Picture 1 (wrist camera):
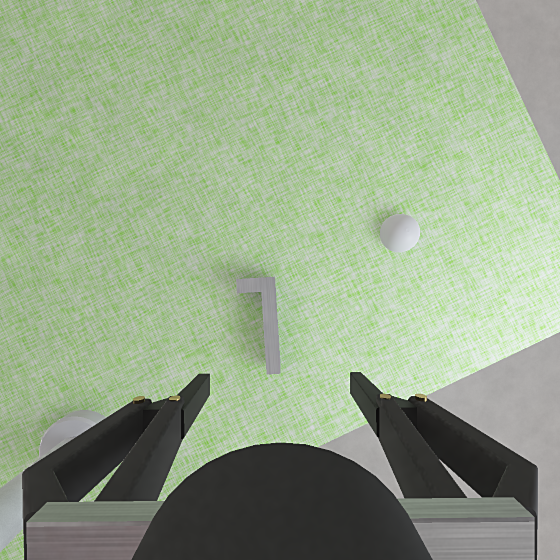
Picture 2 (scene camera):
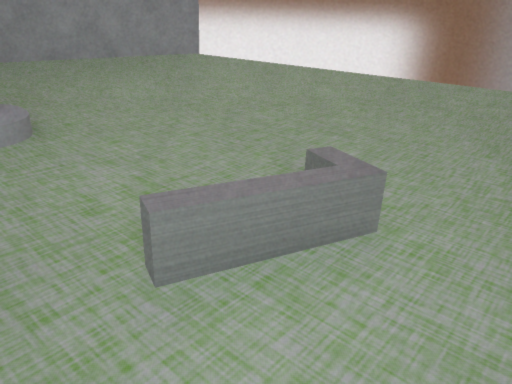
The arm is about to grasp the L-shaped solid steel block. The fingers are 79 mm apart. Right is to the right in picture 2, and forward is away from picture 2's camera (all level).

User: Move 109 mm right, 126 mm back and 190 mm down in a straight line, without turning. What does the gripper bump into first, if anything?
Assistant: Nothing
